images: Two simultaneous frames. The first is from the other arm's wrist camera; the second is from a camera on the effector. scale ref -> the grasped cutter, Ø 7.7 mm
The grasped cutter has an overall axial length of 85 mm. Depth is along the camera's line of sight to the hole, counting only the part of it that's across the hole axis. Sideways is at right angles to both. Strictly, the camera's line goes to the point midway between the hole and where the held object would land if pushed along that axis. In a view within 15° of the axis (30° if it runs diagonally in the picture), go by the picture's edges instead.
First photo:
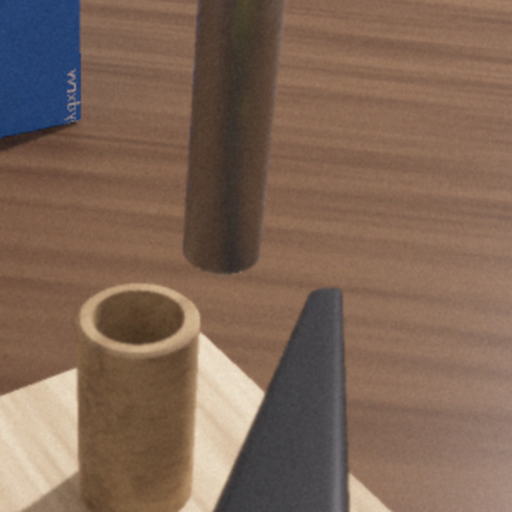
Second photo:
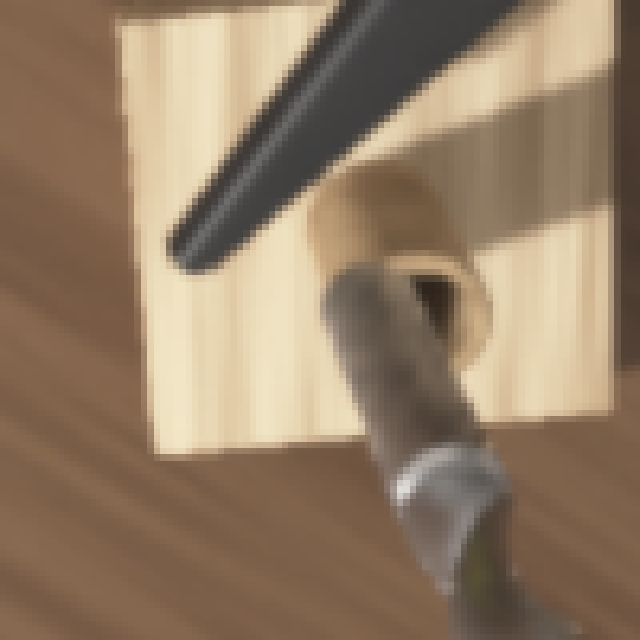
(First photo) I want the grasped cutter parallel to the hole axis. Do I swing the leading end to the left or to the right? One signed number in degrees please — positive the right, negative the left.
1

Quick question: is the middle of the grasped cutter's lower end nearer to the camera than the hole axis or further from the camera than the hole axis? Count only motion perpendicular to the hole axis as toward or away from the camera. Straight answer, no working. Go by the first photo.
nearer

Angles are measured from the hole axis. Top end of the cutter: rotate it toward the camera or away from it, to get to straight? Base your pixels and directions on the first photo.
Away

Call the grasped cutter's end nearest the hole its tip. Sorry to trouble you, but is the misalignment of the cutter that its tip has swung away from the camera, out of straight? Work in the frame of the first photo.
Yes
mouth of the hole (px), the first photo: (138, 316)
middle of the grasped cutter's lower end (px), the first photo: (220, 257)
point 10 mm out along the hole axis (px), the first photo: (139, 235)
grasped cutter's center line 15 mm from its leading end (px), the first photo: (231, 126)
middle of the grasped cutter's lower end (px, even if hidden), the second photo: (366, 302)
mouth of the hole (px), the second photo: (417, 323)
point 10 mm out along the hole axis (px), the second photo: (438, 371)
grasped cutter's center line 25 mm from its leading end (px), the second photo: (420, 424)
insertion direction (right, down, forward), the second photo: [0.03, -0.44, 0.90]
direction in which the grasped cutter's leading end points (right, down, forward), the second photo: [0.03, -0.40, 0.92]
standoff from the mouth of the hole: 9.2 mm
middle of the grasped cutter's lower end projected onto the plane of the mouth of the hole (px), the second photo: (349, 260)
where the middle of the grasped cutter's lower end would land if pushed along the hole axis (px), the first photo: (216, 331)

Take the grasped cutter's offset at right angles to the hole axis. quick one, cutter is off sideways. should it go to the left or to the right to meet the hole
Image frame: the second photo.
to the right

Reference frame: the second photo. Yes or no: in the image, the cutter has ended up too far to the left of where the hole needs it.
Yes

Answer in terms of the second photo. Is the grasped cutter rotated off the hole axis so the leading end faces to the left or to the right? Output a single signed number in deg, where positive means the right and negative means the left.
-1

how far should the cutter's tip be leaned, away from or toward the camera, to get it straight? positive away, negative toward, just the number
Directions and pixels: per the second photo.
-2°

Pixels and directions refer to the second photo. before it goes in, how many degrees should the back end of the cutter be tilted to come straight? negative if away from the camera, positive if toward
-2°
